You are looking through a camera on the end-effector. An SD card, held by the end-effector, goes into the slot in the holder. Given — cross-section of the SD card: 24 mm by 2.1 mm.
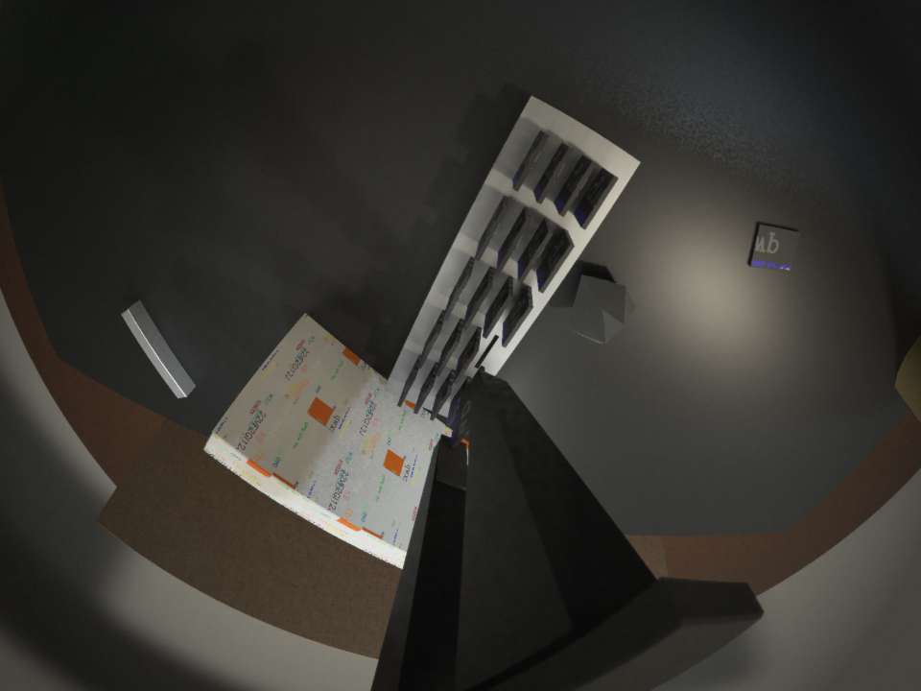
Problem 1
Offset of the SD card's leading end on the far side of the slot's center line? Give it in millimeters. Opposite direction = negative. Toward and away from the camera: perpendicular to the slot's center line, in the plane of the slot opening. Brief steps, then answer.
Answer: Leading end at [471, 383], slot at [486, 352]
Gap along the axis ≈ 25.8 mm
Pushed straight in, it lands at [476, 350]
Its miss has a component of 0.4 px towards the camera
Scale that way ≈ 1.54 px/mm
Offset = 0.4 / 1.54 = 0.3 mm
So: -0.3

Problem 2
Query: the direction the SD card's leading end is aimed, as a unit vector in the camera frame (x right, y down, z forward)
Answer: [0.13, -0.58, 0.81]

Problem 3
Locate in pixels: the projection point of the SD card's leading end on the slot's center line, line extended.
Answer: [482, 385]
